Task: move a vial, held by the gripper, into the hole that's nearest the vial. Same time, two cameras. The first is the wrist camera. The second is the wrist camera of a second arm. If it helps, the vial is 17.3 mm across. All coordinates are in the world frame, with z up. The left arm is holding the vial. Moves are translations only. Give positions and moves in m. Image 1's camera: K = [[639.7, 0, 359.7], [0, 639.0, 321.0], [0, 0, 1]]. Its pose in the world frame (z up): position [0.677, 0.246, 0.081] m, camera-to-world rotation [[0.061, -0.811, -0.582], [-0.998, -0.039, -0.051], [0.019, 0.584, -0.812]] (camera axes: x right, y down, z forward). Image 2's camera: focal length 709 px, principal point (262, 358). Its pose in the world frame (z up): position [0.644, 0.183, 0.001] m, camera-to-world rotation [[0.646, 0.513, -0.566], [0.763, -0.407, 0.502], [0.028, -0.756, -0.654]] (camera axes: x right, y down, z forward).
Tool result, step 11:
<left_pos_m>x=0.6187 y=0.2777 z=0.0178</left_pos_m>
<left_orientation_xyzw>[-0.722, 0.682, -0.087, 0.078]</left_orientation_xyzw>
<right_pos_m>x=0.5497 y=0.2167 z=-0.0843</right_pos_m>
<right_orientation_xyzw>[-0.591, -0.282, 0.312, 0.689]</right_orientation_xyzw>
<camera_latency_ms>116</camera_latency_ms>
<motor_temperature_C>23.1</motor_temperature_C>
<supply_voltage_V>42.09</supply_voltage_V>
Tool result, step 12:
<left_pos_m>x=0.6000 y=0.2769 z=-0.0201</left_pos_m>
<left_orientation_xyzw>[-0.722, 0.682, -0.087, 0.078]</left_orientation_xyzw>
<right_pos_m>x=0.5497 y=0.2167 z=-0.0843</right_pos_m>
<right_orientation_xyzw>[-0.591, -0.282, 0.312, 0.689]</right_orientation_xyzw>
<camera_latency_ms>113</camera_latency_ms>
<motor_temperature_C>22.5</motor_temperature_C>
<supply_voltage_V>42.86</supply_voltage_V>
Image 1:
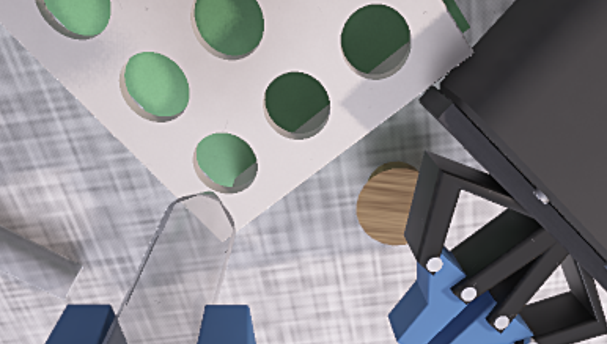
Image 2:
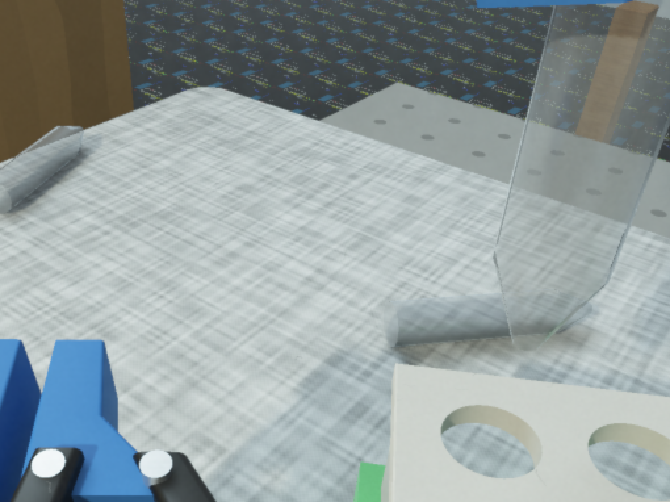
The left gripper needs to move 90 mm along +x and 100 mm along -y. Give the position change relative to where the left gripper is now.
x=0.0900 y=-0.1000 z=0.0000

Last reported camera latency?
113 ms

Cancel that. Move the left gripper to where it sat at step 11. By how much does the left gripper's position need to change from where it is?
x=0.0187 y=0.0008 z=0.0379
